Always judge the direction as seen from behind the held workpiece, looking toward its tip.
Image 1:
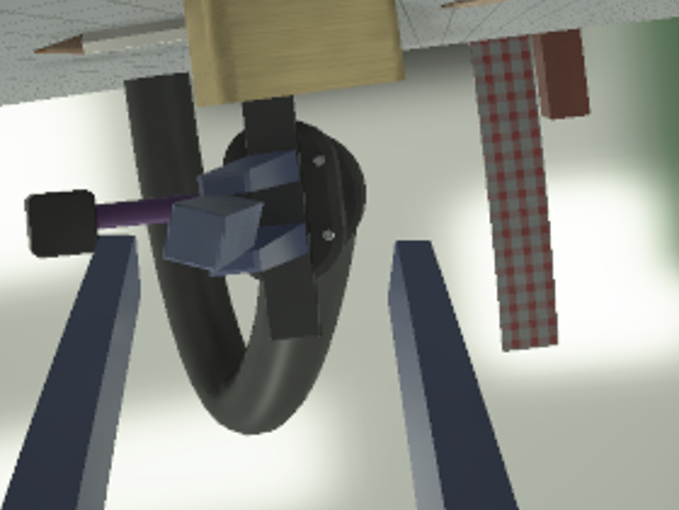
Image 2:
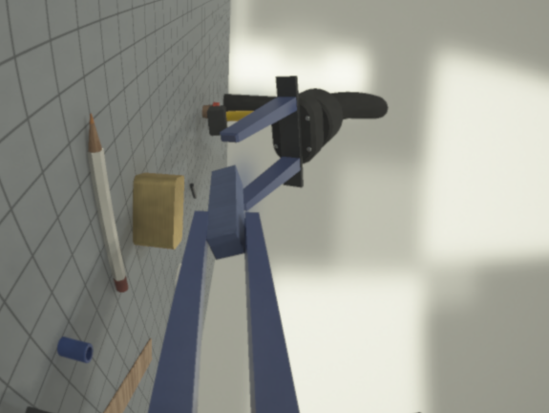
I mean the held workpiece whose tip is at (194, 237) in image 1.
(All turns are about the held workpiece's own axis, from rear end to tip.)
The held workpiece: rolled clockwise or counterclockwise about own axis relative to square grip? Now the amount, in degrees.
19 degrees counterclockwise

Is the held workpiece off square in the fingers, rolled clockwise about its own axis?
no
